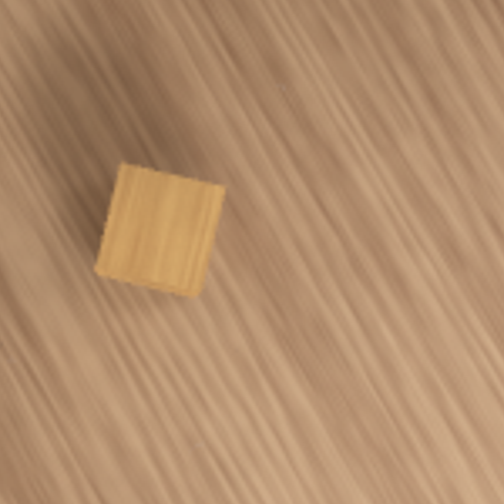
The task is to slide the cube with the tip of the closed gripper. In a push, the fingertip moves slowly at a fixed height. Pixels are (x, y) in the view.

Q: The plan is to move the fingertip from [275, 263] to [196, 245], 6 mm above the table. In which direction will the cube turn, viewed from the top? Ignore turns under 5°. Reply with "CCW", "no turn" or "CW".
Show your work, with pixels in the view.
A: In the view, it goes mostly left.
The center of mass is at [158, 233].
The push's line passes through the center of mass.
Pushing left, through the center of mass, slides it with almost no turn.
Answer: no turn
